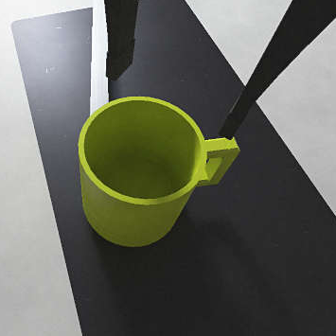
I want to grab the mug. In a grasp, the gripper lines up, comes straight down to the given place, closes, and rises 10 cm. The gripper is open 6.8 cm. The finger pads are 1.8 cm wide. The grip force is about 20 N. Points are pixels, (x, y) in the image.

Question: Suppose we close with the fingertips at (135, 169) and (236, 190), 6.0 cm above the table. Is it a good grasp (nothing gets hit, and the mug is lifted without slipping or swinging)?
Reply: Yes
